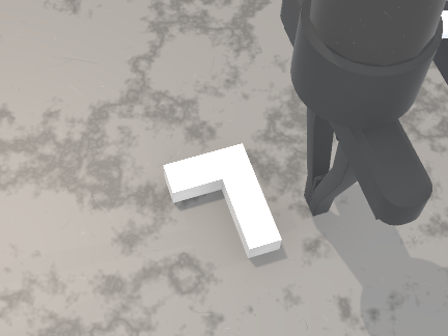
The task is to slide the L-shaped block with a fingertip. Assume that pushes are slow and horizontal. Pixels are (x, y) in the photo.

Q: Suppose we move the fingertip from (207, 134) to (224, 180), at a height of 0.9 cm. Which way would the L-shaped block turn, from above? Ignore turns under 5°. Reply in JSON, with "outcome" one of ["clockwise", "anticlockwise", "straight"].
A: {"outcome": "straight"}
